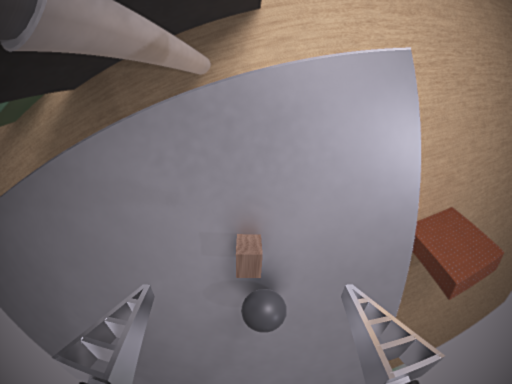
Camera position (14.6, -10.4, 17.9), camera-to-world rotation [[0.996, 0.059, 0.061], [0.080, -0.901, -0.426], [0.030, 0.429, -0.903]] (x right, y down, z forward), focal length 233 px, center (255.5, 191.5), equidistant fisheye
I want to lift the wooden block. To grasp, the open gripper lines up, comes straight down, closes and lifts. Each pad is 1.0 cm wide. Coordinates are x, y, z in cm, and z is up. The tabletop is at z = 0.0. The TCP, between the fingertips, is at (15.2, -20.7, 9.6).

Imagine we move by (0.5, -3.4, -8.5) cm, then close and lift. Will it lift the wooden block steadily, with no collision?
Yes
